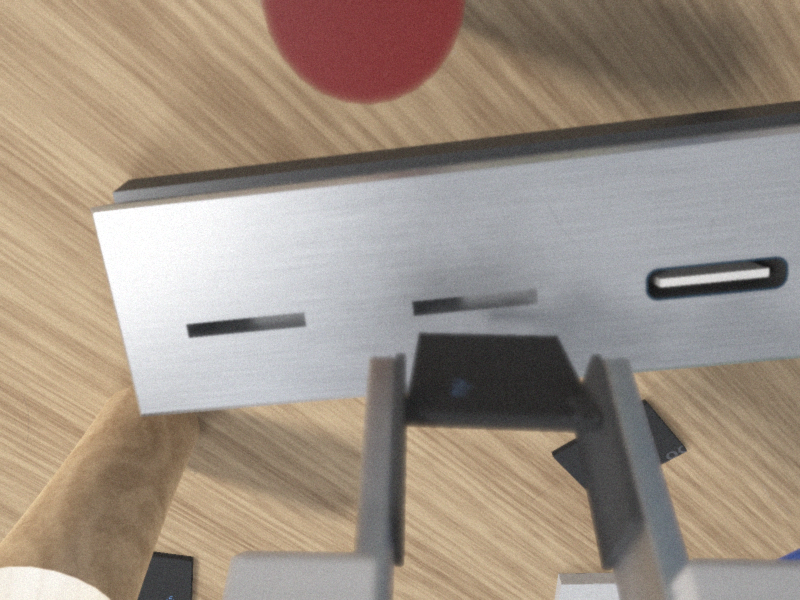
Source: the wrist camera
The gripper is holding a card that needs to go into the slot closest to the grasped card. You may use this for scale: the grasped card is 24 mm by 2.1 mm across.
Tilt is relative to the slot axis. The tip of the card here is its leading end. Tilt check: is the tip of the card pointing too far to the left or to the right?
right
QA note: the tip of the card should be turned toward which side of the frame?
Left
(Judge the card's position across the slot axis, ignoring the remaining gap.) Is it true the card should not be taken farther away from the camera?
Yes
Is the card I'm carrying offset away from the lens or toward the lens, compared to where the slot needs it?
It's offset away from the lens.
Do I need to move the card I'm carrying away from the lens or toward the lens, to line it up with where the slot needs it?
I need to move it toward the lens.
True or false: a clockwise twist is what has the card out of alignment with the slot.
True
